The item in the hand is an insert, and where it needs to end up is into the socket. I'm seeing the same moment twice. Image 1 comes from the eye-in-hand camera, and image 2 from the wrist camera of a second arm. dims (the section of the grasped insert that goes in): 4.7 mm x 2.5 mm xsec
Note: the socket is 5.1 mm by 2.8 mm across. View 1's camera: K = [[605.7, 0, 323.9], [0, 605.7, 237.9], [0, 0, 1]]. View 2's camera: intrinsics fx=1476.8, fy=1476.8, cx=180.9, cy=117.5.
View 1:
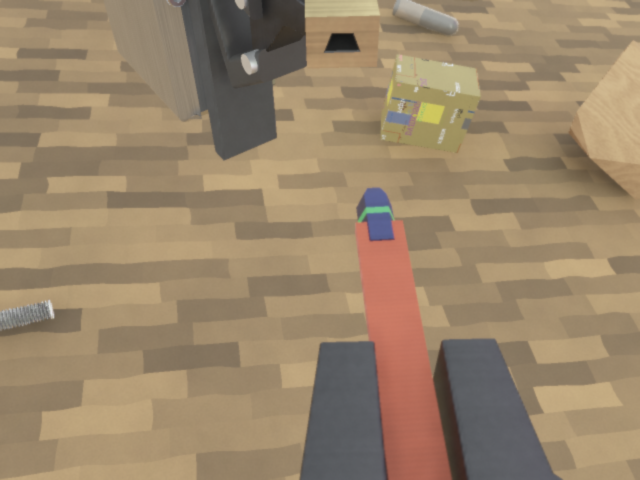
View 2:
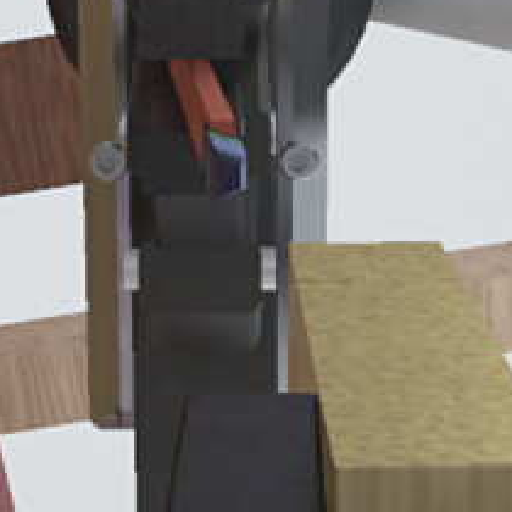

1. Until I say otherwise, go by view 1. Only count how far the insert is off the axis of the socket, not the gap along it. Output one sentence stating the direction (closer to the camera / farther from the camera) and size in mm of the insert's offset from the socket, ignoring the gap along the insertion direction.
The insert is 7 mm farther from the camera.

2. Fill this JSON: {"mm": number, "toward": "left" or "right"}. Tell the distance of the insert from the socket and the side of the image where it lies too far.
{"mm": 2, "toward": "right"}

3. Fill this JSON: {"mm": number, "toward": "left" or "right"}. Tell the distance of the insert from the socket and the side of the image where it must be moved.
{"mm": 2, "toward": "left"}

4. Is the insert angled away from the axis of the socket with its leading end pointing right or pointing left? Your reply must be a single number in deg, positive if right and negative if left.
-1

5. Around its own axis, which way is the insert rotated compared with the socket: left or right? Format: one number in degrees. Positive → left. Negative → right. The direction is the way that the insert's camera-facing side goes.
0

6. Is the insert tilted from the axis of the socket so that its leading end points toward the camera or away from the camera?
Toward

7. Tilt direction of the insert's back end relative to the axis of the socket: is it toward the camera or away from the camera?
Away

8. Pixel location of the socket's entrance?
[342, 42]

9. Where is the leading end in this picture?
[373, 191]

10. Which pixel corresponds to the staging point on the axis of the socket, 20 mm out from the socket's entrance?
[350, 122]

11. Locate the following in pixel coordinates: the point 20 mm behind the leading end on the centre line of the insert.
[394, 326]

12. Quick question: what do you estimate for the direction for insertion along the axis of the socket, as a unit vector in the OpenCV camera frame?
[-0.03, -0.73, 0.68]

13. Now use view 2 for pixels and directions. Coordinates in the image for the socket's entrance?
[363, 335]

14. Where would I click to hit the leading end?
[231, 177]

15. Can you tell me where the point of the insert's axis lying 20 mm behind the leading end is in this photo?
[206, 113]

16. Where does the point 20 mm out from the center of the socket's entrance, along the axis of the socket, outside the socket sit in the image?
[332, 235]

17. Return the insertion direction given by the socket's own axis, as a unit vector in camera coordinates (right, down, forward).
[-0.01, 0.20, -0.98]

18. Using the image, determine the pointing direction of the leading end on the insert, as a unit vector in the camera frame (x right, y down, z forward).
[0.08, 0.23, -0.97]

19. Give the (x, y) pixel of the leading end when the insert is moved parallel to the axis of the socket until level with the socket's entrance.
[240, 287]

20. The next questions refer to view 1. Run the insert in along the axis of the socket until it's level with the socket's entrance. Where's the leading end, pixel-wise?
[359, 82]
